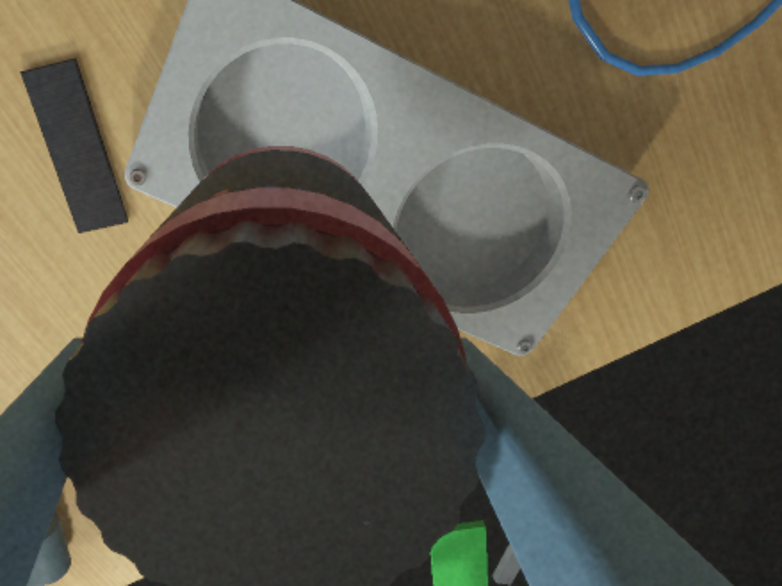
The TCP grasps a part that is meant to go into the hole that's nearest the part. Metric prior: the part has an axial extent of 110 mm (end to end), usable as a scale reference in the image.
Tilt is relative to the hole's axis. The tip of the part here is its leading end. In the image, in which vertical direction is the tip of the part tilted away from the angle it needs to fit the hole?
Down

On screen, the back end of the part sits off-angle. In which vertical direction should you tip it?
Down

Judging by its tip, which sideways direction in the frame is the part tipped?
Right

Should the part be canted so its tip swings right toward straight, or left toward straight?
Left

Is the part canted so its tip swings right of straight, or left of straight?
Right

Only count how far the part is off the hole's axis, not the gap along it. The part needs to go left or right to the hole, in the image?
Right

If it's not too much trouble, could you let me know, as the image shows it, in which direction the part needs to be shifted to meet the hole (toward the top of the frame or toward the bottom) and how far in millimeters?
Toward the top of the frame, 21.5 mm

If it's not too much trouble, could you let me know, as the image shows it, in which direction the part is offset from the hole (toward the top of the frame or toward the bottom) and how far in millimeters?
Toward the bottom of the frame, 21.5 mm

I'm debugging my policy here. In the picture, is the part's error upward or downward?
Downward
